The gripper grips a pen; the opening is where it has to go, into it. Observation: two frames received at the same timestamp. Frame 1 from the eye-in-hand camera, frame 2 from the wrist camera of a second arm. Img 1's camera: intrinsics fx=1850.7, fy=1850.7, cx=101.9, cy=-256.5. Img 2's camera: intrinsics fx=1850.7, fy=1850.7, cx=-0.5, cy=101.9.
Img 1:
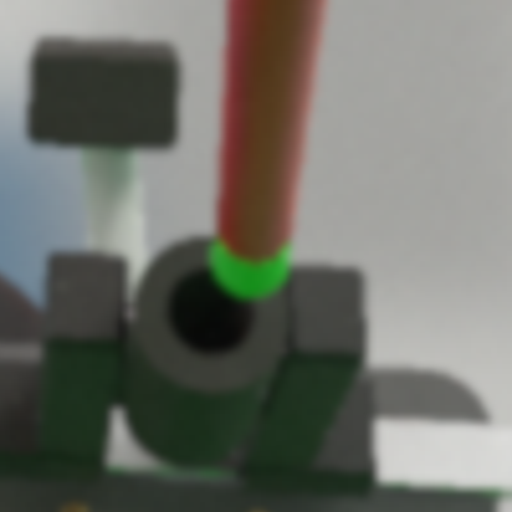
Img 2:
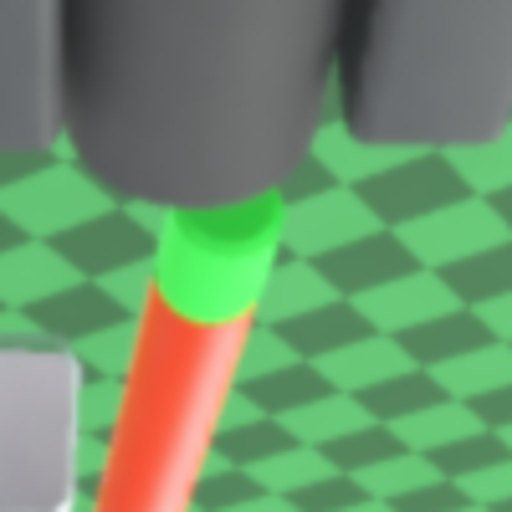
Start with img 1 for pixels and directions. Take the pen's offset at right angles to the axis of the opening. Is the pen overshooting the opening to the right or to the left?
right
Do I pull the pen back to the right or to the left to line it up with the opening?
left
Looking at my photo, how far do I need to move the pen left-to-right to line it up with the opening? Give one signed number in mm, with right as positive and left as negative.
-3.5 mm
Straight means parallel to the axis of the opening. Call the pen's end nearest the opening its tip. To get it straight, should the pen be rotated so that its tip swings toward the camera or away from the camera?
Toward the camera
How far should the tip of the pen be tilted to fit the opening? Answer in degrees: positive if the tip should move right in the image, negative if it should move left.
-3.9°
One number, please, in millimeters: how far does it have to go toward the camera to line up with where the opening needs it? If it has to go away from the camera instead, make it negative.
+3.8 mm
